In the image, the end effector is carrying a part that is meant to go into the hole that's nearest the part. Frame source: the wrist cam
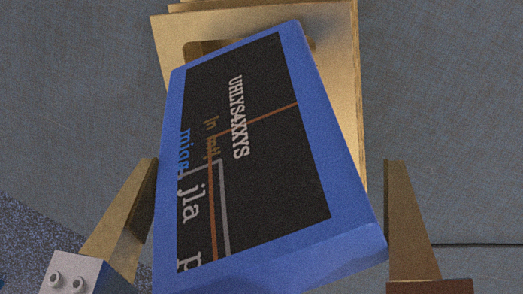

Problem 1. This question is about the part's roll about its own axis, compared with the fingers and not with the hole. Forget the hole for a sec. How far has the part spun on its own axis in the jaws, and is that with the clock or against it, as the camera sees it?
11 degrees against the clock

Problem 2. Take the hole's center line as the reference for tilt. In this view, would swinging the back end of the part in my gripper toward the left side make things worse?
No

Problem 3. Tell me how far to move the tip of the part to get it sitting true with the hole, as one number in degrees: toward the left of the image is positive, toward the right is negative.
-19°

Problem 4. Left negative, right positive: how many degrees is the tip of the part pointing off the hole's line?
-19°

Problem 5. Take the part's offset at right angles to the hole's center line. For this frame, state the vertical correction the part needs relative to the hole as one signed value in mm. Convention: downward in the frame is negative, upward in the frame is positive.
-4.0 mm

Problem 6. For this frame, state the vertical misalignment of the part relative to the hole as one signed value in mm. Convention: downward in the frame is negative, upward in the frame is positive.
+4.0 mm

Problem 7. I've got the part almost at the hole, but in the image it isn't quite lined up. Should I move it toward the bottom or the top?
bottom

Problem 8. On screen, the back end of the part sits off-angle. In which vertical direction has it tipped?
Down

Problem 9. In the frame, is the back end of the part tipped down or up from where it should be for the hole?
down

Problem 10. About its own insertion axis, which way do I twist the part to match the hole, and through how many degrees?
Clockwise, through 13 degrees.
